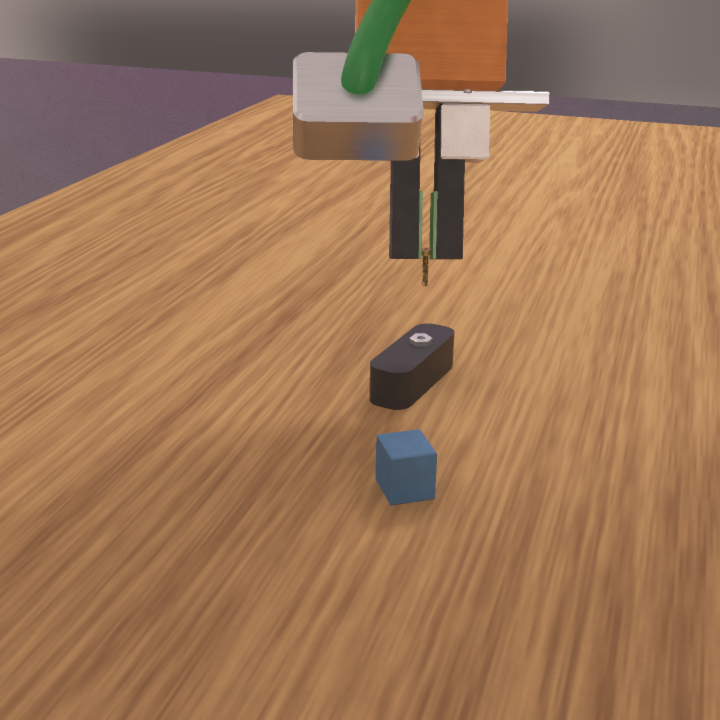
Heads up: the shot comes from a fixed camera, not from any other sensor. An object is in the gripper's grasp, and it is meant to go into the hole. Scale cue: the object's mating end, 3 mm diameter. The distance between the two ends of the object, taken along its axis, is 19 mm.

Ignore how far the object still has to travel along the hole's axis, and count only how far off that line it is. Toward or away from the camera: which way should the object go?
Away from the camera

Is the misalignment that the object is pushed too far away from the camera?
No

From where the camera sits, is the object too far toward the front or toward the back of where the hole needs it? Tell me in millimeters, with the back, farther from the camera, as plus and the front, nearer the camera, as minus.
-5.5 mm

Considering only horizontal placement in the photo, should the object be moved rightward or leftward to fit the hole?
It should be moved leftward.

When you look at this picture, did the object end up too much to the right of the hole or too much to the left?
right

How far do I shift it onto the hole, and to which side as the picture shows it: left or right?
0.8 mm to the left
